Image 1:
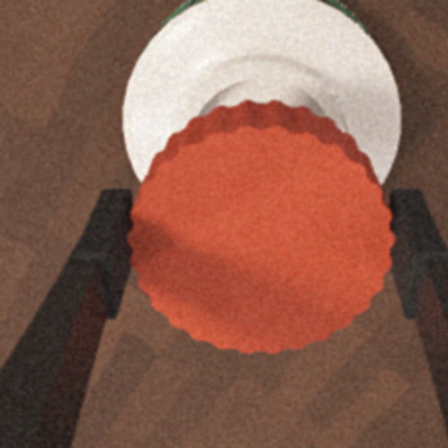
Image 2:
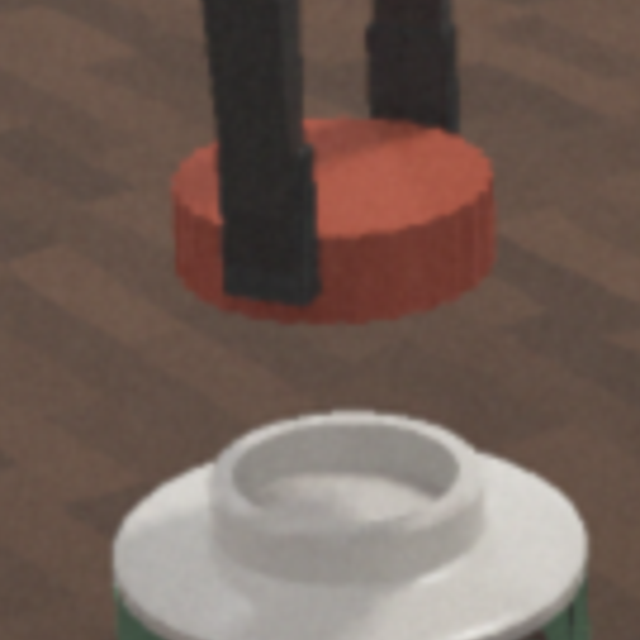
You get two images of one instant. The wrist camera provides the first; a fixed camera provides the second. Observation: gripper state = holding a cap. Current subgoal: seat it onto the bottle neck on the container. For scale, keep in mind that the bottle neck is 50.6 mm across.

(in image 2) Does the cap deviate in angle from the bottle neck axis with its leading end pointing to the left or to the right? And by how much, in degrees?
0°
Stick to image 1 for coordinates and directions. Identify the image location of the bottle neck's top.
(262, 146)
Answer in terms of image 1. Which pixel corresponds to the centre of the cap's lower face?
(261, 215)
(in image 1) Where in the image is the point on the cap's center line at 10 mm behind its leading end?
(260, 237)
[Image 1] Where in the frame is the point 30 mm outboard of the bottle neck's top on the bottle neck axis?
(261, 194)
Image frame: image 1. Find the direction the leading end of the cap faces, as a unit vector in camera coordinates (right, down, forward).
[0.00, -0.51, 0.86]
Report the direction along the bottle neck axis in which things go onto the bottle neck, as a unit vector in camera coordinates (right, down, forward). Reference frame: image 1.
[0.00, -0.51, 0.86]
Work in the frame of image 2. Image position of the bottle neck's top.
(345, 471)
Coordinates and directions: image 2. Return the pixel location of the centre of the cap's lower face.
(335, 260)
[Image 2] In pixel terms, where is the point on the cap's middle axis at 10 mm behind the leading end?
(333, 207)
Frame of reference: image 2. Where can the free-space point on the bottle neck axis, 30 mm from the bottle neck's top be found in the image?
(338, 316)
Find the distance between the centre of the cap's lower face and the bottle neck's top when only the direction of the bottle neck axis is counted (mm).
40.7 mm
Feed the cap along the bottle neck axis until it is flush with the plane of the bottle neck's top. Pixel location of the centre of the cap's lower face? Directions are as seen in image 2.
(345, 470)
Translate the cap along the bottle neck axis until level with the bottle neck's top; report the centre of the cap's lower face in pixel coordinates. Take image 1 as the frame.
(261, 146)
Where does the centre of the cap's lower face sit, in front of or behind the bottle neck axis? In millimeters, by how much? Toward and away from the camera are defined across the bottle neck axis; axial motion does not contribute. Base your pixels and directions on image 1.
behind, 0.1 mm
